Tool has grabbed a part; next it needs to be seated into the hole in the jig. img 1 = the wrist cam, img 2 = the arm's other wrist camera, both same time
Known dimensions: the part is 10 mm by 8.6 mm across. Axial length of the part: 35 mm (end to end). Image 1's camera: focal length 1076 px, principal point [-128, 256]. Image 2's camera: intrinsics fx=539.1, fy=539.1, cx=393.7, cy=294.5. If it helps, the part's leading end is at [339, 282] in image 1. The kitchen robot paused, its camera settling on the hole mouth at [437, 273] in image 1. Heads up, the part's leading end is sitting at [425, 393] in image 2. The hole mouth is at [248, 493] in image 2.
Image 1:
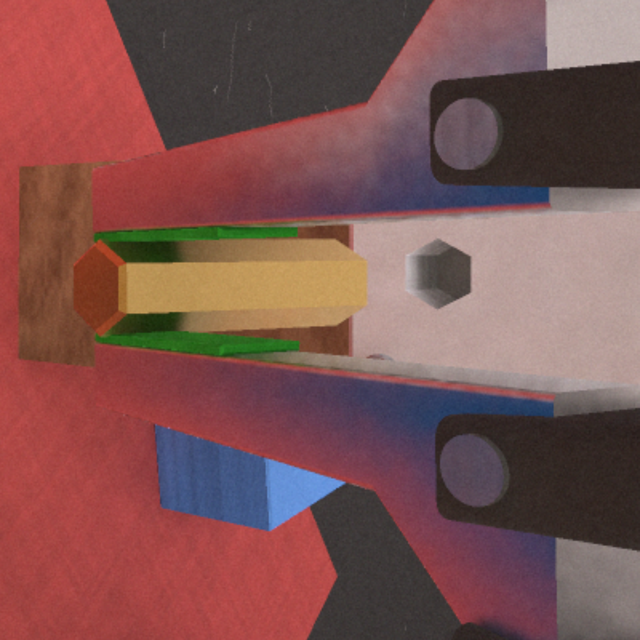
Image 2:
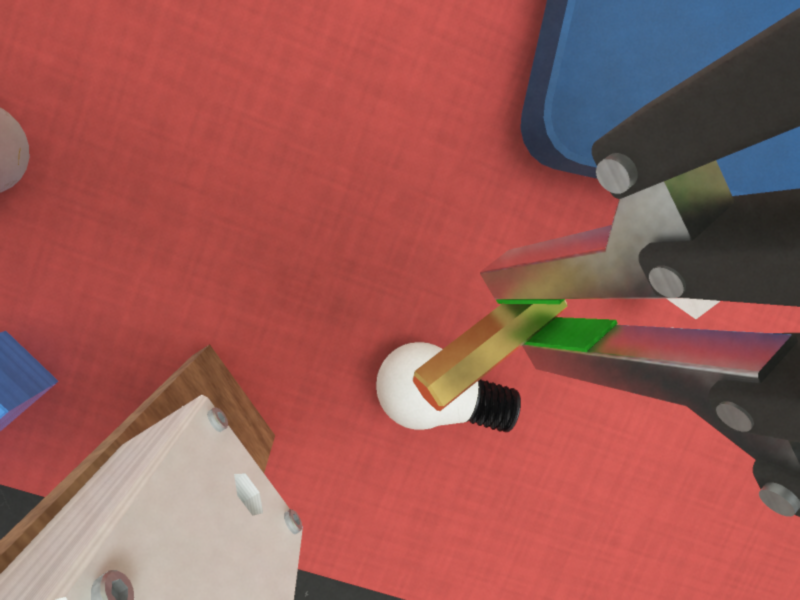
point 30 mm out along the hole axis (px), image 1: [342, 278]
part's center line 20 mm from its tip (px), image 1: [205, 285]
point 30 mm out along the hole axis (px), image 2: [374, 415]
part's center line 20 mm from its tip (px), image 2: [500, 333]
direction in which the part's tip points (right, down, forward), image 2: [-0.78, 0.56, -0.28]
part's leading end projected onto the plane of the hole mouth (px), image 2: [244, 506]
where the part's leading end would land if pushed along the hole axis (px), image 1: [473, 274]
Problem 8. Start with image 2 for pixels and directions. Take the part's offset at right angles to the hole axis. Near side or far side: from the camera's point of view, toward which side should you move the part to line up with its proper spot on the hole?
Far side
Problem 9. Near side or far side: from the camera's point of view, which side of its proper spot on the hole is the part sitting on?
Near side
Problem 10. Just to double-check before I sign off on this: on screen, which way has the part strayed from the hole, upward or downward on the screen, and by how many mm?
Downward, 1.7 mm
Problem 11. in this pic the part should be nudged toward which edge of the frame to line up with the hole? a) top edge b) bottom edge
a
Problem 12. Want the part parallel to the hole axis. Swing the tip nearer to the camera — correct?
no
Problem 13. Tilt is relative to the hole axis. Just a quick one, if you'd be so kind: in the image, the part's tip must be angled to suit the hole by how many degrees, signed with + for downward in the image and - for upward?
-6°
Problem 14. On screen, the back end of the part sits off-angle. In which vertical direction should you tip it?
Down
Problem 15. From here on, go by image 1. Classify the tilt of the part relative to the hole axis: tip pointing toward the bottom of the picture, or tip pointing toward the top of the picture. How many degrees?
1° down
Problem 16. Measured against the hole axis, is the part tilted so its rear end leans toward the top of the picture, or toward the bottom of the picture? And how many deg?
1° up
